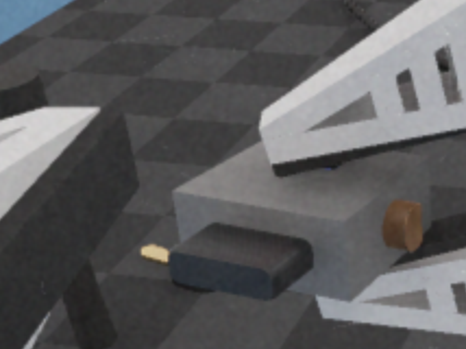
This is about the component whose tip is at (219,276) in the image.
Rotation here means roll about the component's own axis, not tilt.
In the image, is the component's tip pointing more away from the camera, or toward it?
Toward
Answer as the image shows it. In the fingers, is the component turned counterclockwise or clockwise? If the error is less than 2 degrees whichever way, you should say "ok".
Clockwise
